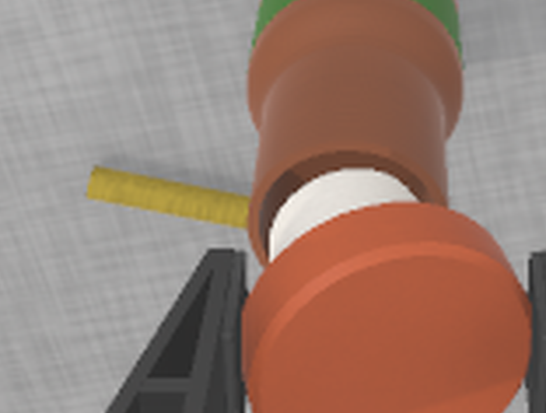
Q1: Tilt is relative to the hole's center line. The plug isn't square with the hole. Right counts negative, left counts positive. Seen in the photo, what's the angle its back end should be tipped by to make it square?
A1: 15.2°
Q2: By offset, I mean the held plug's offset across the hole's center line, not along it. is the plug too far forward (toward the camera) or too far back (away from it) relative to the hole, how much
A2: too far forward, 6 mm
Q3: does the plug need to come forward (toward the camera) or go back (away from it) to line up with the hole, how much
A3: back, 6 mm
